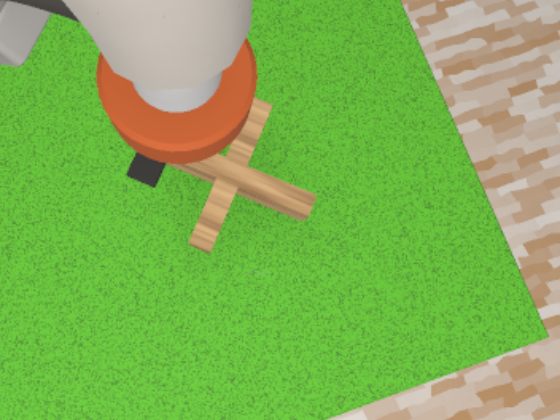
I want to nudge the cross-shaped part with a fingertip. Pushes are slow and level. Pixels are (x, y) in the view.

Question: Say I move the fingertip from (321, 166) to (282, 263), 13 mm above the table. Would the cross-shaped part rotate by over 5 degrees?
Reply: Yes
